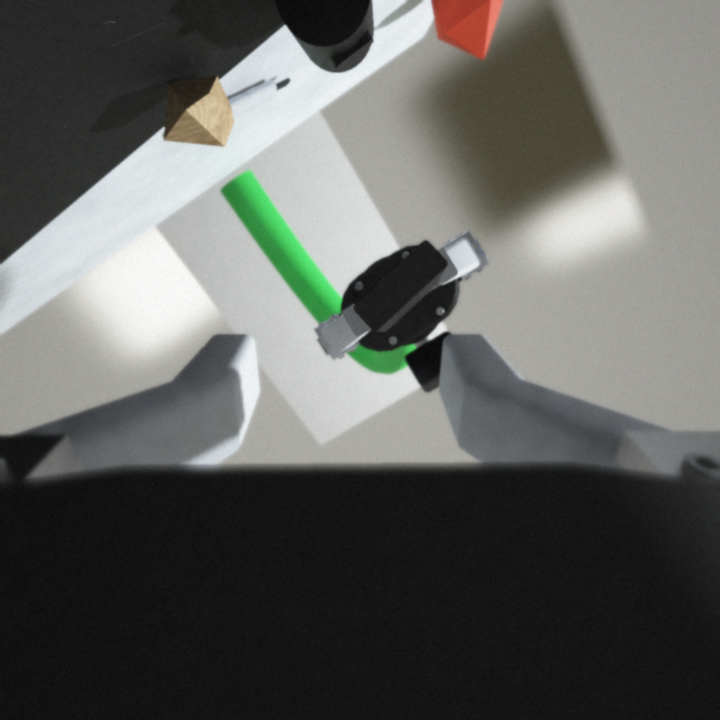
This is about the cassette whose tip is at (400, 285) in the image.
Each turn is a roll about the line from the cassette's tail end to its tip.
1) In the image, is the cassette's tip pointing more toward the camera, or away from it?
toward
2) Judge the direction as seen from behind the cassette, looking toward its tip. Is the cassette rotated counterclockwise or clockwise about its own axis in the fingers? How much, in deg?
clockwise, 11 deg
